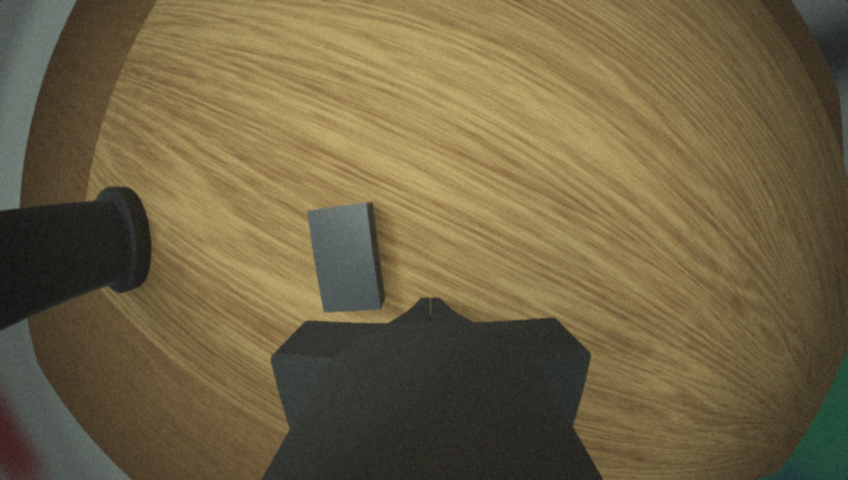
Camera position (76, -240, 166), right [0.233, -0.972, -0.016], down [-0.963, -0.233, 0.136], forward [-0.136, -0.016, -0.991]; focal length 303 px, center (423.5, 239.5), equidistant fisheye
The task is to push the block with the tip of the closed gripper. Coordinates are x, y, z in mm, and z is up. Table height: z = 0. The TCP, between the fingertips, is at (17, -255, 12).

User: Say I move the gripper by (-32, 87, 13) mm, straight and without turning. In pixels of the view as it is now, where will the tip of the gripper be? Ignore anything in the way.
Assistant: (267, 330)

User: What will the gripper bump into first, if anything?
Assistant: The block

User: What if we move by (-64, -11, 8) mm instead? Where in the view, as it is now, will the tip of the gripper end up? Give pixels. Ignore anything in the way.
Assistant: (422, 414)

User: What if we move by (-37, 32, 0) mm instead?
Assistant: (361, 356)

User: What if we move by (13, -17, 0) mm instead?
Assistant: (467, 297)

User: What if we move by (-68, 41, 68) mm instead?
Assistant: (305, 469)

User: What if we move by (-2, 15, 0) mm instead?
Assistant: (402, 309)
